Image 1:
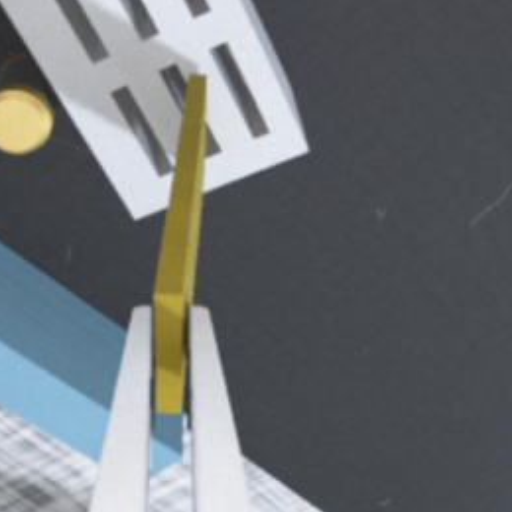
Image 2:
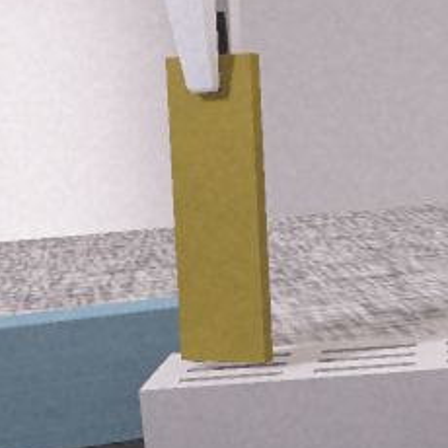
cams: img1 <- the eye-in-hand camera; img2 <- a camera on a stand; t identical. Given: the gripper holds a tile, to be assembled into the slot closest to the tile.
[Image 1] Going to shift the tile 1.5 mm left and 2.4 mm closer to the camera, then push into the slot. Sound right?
Not yet. Tilt the tile's tail end 4° right, pivoting on its leading end. Roll it 26° counterclockwise, as seen from its tail end. Then make that move, and guide it straight in.
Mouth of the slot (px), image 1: [191, 112]
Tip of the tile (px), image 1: [197, 123]
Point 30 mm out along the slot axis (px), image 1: [193, 168]
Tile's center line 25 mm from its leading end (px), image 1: [191, 169]
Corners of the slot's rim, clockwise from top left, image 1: [158, 70], [176, 63], [222, 152], [205, 158]
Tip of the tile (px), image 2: [227, 361]
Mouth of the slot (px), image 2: [237, 366]
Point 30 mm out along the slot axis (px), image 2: [227, 270]
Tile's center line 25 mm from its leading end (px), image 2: [223, 279]
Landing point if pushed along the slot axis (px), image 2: [227, 367]
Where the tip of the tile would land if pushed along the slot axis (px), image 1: [197, 120]
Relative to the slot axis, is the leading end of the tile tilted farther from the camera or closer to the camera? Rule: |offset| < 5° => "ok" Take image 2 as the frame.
ok
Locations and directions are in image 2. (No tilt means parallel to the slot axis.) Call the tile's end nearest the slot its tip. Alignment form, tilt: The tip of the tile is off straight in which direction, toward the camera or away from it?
The tip is off straight by 3° toward the camera.
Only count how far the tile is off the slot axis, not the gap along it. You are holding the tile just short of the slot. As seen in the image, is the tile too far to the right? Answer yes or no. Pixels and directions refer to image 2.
No
